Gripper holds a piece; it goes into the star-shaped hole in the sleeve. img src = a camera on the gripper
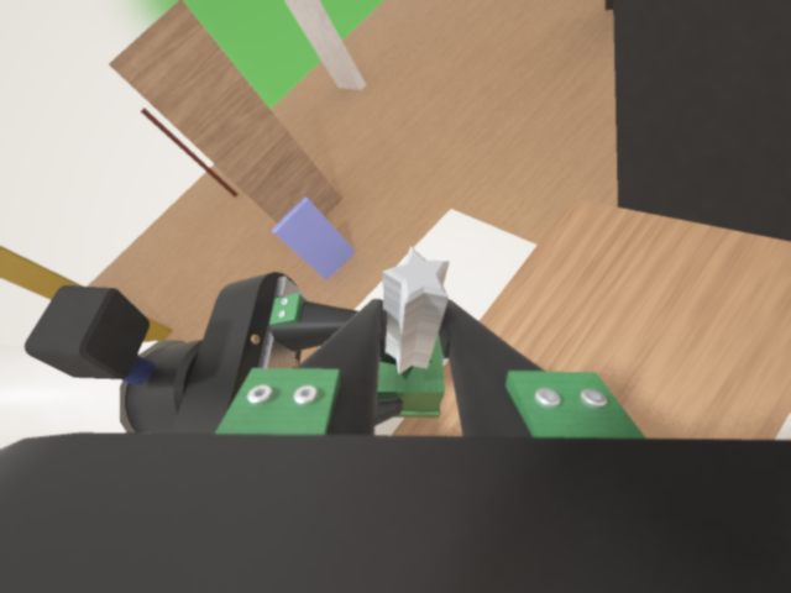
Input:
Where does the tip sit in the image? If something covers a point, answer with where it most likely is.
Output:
[408, 354]

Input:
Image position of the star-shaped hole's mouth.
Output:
[405, 353]

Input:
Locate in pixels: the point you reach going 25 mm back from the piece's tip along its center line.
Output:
[411, 329]

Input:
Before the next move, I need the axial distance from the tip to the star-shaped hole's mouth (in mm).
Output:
12.1

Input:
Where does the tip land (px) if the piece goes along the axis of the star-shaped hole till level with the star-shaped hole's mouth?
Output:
[407, 364]

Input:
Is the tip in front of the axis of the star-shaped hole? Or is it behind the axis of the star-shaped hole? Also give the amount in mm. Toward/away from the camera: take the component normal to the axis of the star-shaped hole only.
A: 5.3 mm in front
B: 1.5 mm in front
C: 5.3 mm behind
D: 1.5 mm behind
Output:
A

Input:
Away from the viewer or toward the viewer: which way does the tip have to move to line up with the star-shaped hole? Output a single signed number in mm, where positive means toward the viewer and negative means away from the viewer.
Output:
-5.3

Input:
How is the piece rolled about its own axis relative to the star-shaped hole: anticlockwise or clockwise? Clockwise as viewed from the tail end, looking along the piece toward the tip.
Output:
clockwise

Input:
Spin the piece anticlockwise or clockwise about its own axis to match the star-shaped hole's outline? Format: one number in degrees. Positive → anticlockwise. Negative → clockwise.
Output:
24

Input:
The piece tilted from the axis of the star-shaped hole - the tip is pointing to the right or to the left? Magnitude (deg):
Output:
1° left

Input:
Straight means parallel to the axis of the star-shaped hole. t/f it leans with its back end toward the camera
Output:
true

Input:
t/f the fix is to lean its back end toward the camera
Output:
false

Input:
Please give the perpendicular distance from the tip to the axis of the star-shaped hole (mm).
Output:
5.4
